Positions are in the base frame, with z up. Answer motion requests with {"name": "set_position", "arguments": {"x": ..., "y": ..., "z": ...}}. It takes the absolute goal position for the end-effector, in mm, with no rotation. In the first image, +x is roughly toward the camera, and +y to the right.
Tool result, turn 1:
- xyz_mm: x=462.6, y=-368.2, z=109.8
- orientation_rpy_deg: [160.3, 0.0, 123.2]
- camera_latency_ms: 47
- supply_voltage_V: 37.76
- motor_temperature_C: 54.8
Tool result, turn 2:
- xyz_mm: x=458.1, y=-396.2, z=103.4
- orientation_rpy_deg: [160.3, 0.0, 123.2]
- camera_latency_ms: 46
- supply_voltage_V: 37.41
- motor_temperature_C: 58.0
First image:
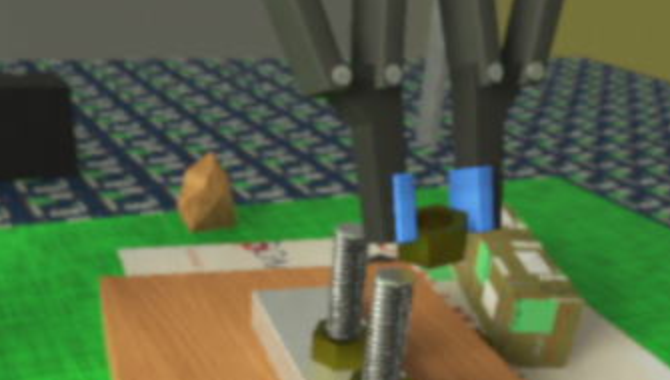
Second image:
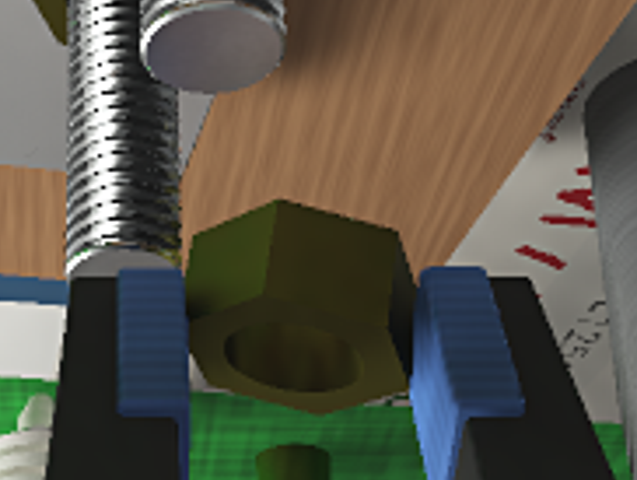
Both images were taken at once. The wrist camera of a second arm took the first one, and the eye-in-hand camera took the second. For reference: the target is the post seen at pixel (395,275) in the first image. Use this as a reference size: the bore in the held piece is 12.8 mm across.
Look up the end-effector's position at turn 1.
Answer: x=462.6, y=-368.2, z=109.8
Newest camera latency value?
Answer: 46 ms
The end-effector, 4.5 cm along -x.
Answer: {"name": "set_position", "arguments": {"x": 413.1, "y": -396.2, "z": 103.4}}
